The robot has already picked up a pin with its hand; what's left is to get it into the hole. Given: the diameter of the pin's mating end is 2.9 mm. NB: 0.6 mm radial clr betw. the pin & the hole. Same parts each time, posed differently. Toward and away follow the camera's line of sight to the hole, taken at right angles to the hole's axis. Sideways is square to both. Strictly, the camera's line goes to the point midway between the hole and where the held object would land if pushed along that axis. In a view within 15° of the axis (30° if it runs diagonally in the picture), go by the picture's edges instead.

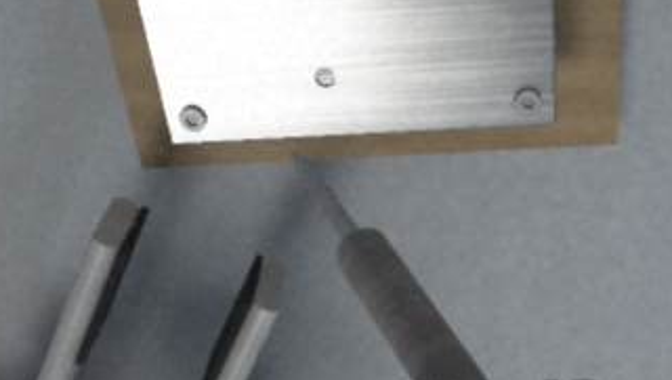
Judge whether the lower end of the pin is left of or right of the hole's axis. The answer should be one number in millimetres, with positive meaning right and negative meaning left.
-1.3

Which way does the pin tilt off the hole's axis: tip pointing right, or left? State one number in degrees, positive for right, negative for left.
-27

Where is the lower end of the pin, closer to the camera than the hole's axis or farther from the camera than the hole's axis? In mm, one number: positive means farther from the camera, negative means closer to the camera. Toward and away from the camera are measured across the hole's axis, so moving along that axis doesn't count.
-3.2
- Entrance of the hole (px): (324, 77)

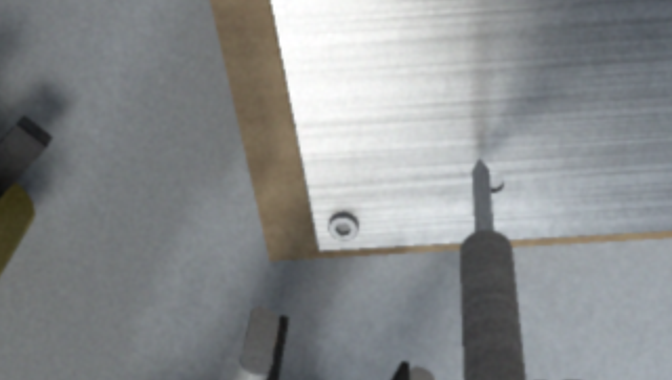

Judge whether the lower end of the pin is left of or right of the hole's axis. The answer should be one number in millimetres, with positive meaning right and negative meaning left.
-2.1

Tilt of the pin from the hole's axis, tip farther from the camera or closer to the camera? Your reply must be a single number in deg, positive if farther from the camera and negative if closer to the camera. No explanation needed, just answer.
0

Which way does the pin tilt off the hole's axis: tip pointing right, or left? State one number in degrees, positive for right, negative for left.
-2

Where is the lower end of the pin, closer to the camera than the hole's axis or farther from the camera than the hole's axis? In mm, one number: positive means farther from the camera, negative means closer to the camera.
-4.9
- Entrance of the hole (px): (492, 182)

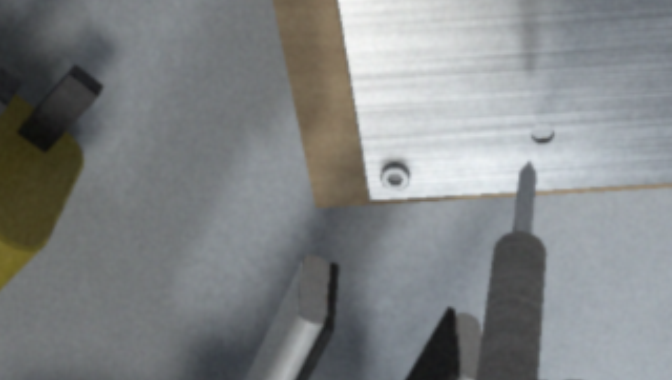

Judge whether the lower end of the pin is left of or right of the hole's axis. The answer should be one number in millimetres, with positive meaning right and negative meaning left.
-2.7

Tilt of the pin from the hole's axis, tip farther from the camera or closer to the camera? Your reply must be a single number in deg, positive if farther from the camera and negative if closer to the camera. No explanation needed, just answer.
5

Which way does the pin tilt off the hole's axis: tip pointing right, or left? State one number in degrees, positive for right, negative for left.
5
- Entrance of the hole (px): (542, 133)

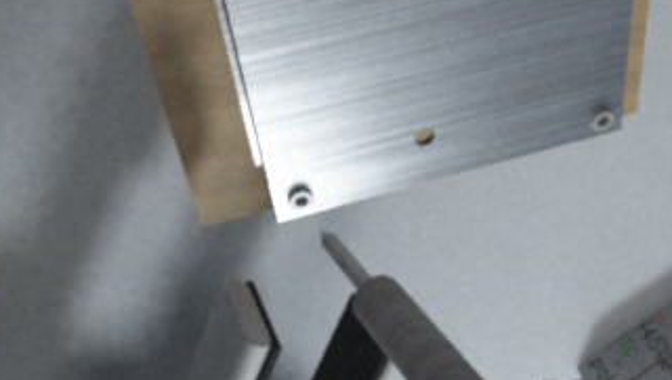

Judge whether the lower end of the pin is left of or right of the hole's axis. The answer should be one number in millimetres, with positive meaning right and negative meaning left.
-24.1

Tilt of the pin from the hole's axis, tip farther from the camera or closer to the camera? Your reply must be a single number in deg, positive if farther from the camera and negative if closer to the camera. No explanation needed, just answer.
18

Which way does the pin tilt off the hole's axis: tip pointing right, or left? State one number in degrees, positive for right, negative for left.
-10

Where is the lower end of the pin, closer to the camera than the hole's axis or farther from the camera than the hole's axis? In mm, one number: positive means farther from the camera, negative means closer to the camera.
-16.6
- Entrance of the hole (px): (424, 137)

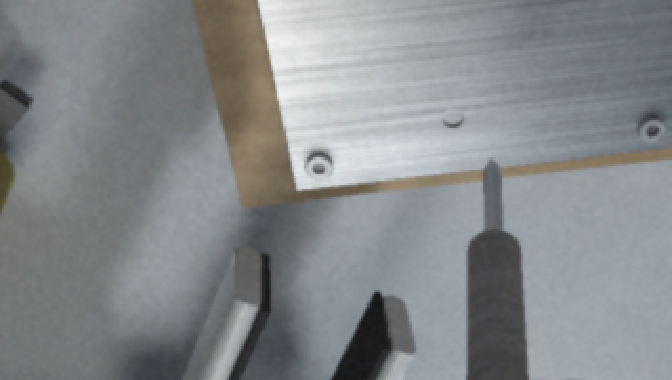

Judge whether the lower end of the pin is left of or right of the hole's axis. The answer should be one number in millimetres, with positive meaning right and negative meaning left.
5.1

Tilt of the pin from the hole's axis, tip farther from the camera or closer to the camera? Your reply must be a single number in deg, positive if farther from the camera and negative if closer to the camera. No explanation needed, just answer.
2

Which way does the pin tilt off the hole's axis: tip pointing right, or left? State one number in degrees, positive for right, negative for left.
6

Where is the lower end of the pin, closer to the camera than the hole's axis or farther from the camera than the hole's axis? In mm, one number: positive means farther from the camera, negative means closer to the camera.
-5.1
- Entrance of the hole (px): (453, 118)

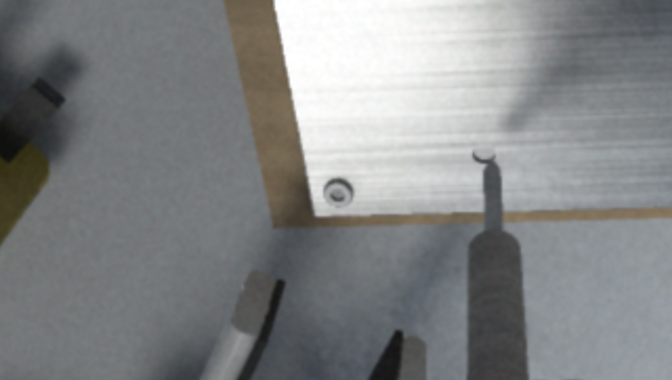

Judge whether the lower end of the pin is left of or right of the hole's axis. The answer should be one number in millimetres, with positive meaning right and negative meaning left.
1.4

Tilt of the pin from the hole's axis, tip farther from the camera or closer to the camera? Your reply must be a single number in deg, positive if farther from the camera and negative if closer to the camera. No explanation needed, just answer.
0

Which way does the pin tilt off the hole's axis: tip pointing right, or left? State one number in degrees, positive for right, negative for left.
-4

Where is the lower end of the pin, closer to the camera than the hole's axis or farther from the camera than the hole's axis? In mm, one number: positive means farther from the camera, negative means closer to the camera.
-2.5
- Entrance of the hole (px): (484, 153)

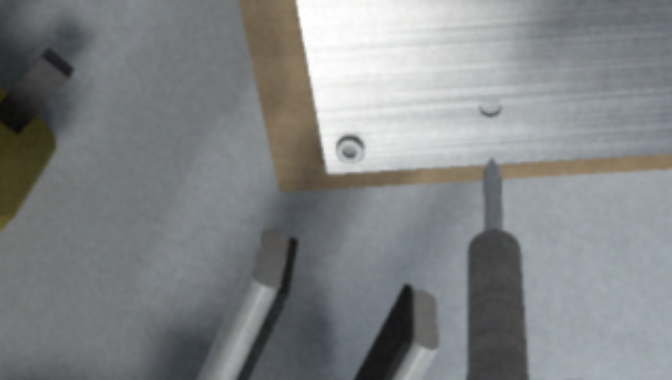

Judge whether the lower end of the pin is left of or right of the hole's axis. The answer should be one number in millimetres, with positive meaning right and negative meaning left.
0.0

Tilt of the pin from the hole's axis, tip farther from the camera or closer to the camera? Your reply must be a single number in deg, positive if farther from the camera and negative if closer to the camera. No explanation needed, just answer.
0

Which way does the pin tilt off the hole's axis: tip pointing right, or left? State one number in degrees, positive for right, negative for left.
0

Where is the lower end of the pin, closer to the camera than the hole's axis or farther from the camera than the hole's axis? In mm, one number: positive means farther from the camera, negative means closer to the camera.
0.0
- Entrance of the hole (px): (490, 106)

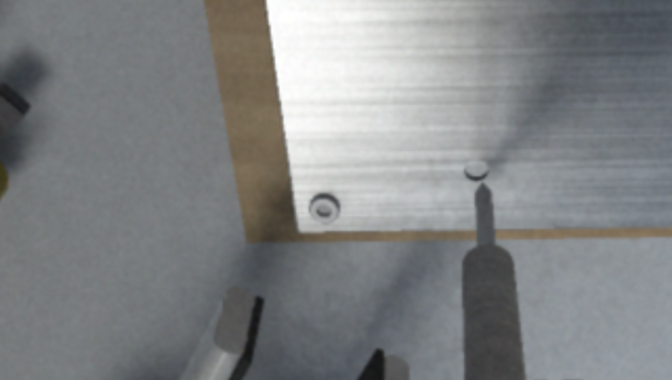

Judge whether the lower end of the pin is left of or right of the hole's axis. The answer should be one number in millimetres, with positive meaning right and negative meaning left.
1.0

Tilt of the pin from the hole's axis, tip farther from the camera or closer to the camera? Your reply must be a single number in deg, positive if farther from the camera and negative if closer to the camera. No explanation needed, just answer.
3

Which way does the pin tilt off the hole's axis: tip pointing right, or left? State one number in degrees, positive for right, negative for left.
-1

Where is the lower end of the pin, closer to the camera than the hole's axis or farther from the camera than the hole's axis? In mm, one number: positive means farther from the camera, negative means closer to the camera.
1.5
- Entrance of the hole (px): (476, 170)
